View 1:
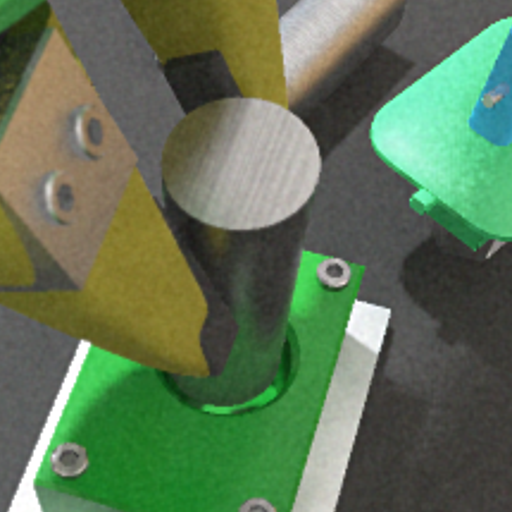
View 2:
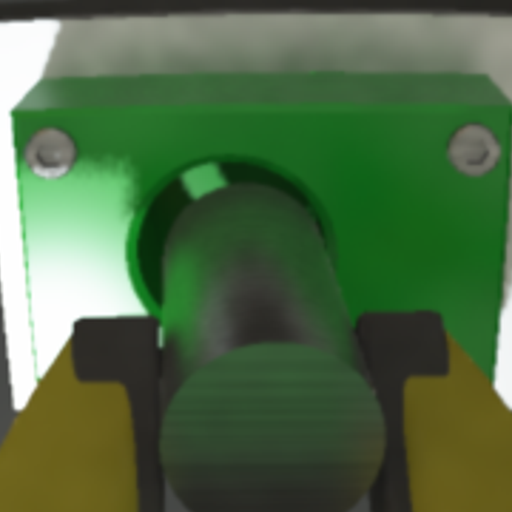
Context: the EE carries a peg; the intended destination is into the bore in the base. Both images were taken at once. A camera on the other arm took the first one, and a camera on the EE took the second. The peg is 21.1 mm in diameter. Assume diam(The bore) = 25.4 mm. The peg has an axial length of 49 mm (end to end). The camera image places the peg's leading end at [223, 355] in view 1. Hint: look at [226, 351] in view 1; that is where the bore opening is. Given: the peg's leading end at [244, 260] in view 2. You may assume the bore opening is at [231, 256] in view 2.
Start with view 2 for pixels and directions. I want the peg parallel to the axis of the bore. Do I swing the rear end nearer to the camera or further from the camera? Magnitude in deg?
Further, 1 deg

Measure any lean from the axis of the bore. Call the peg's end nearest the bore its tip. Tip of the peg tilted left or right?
Left

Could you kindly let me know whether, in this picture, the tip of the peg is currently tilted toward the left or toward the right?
The tip is tilted toward the left.
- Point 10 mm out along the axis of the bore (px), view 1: [230, 318]
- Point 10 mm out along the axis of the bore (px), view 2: [228, 284]
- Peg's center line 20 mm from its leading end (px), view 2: [253, 320]
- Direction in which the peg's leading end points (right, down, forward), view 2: [0.03, -0.46, 0.89]
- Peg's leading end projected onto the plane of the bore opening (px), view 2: [244, 257]
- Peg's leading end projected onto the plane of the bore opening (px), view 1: [223, 359]

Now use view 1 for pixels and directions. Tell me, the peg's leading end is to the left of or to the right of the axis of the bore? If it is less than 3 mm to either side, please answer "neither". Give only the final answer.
neither

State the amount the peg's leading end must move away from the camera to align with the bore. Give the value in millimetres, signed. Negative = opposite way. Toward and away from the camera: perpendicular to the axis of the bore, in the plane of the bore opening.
+1.7
